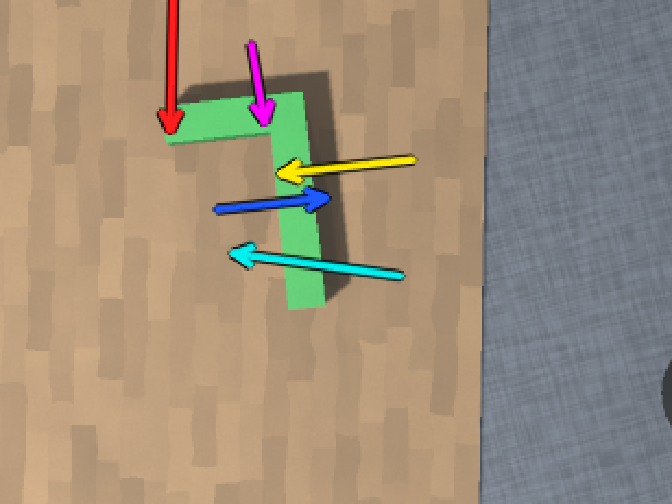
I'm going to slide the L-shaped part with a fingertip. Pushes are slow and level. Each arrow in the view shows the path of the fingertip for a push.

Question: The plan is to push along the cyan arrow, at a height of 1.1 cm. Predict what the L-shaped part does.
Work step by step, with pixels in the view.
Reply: The push goes from (400, 276) to (233, 253).
In the view, it goes mostly left.
The center of mass is at (270, 174).
The push's line passes below the center of mass.
Pushing left, below the center of mass, turns it clockwise.
Answer: It slides, and turns clockwise by about 40° (seen from above).
